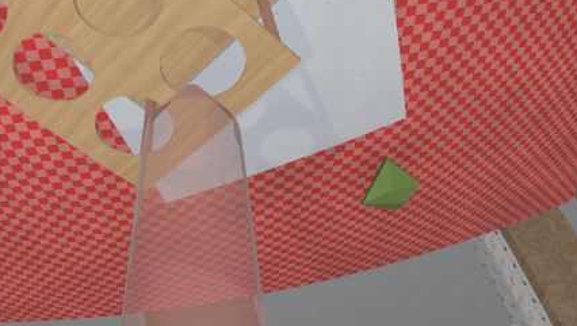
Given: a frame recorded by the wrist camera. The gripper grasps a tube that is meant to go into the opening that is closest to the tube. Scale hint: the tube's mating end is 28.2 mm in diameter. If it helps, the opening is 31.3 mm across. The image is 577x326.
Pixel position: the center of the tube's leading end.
(192, 93)

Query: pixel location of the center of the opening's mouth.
(202, 64)

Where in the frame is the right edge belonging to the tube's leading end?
(203, 92)

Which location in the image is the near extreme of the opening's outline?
(202, 26)

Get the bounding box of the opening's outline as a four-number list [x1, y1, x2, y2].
[159, 26, 245, 99]

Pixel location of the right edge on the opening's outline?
(246, 63)

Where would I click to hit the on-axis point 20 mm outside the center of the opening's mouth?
(204, 96)

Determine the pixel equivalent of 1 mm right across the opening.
2.8

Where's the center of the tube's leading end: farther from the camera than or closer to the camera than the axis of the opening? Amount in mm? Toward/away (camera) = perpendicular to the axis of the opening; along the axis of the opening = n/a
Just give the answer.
0.2 mm farther

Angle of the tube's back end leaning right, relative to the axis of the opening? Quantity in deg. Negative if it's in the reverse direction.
0

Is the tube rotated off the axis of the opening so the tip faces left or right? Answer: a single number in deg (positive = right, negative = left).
0

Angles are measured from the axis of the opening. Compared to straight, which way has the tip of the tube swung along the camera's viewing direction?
Away from the camera

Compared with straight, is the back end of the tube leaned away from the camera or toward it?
Toward the camera

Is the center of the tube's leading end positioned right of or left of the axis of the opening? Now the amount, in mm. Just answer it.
3.9 mm left

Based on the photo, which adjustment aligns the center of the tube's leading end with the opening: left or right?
right
